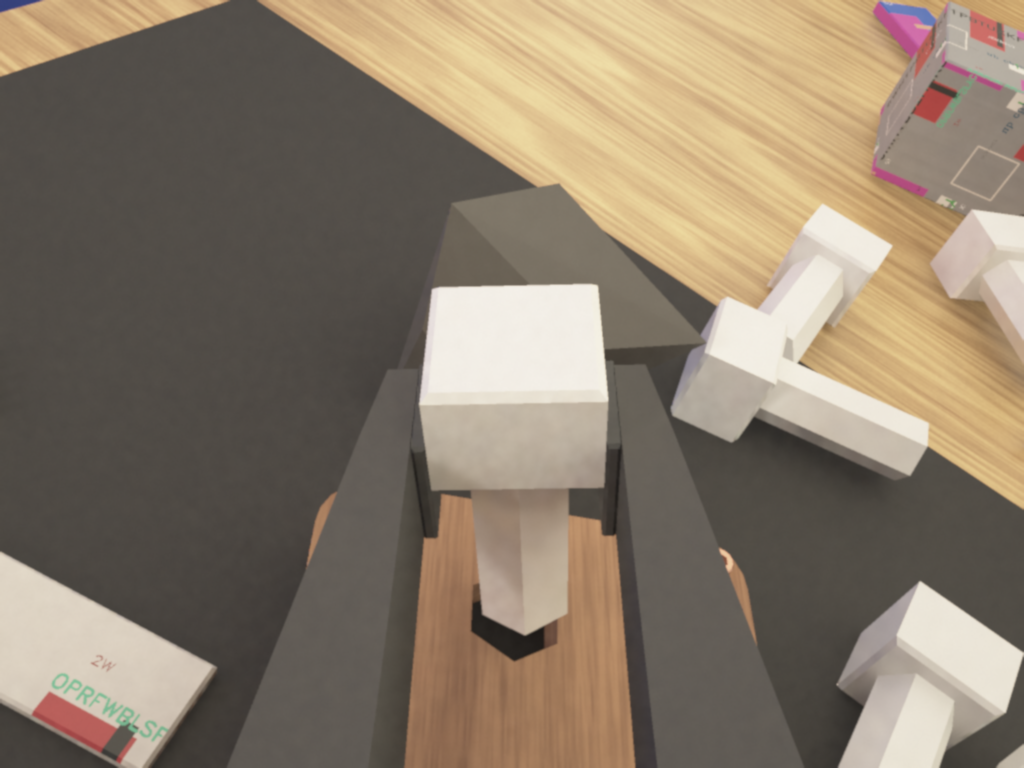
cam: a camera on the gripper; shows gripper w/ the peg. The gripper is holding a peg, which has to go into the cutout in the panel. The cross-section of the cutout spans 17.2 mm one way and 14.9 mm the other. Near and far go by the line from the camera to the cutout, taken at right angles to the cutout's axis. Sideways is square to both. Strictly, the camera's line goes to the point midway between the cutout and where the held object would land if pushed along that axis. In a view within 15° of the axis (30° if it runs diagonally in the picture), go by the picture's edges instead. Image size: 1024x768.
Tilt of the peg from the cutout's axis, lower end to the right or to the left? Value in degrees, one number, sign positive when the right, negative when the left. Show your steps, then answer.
Lower end at (524, 593)
50 mm back along its center line: (515, 362)
If it were straight, that would be at (632, 396)
The difference has a component of 119.3 px to the left
At about 8.04 px/mm, that's 119.3 / 8.04 = 14.8 mm
Its rear end leans asin(14.8 / 50) = 17° that way, so its lower end points to the right
Answer: 17
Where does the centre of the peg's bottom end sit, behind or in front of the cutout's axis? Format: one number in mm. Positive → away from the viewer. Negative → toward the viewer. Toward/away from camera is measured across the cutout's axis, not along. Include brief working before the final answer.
Lower end at (524, 593), cutout at (514, 613)
Gap along the axis ≈ 8.9 mm
Pushed straight in, it lands at (510, 619)
Its miss has a component of 6.4 px toward the viewer
Scale that way ≈ 5.19 px/mm
Offset = 6.4 / 5.19 = 1.2 mm
Answer: -1.2
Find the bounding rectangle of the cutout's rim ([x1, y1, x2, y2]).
[470, 571, 557, 659]
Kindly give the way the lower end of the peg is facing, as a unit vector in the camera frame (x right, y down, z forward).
[0.03, 0.73, 0.69]
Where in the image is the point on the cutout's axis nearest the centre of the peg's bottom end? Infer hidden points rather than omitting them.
(529, 588)
